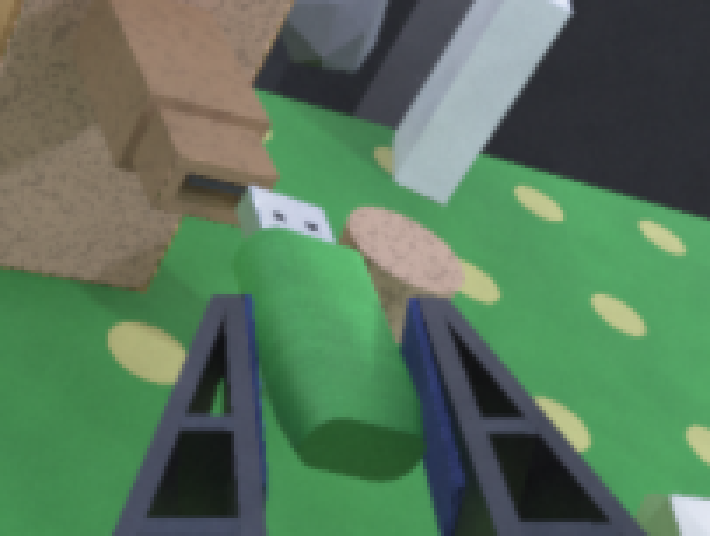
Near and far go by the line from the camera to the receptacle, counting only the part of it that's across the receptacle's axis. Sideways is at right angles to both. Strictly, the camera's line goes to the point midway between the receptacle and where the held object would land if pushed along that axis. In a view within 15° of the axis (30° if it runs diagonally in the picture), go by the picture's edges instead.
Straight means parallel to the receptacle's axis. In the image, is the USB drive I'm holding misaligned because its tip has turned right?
Yes
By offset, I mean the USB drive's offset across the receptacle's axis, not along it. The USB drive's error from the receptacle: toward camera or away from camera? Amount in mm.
Toward camera, 7.0 mm.
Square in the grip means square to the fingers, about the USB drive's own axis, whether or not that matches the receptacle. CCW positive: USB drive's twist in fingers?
-25°
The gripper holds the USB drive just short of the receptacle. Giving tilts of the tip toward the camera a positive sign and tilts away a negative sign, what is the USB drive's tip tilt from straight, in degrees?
-2°
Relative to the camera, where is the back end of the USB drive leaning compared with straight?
Toward the camera
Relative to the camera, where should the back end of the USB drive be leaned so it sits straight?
Away from the camera
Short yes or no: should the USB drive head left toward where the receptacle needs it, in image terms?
Yes
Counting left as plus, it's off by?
-7.2 mm
